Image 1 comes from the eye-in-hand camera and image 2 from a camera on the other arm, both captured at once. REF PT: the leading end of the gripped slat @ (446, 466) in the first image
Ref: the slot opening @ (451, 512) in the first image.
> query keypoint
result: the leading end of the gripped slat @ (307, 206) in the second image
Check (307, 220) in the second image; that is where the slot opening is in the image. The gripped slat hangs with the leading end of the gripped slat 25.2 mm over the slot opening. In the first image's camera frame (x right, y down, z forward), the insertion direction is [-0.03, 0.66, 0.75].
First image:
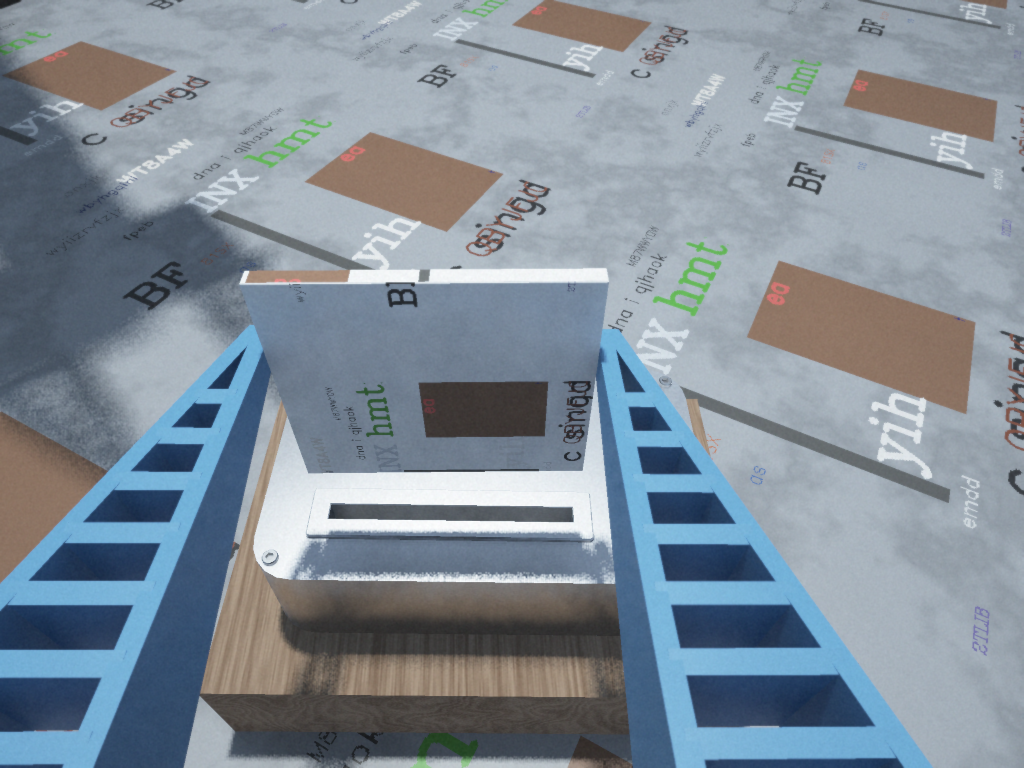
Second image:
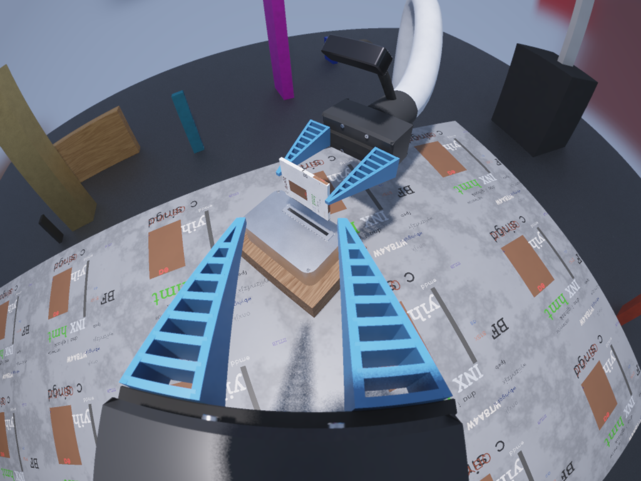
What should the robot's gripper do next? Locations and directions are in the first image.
Shift the gripped slat 0.5 mm right and 2.4 mm away from the camera. Then push it straight in.
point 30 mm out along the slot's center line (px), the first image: (447, 445)
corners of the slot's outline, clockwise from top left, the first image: (331, 503), (572, 507), (573, 521), (328, 518)
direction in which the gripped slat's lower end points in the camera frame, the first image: [0.00, 0.68, 0.74]
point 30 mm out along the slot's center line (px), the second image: (305, 204)
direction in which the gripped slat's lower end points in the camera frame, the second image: [0.03, 0.52, 0.85]
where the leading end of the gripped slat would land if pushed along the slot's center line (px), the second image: (308, 219)
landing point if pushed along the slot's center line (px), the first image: (450, 521)

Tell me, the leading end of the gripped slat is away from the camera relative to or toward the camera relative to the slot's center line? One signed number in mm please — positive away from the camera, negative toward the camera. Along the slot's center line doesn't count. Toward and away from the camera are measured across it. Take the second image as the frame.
1.5

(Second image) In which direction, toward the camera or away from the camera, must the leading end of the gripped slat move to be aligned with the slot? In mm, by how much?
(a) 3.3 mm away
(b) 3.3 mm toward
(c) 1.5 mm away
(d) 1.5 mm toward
d
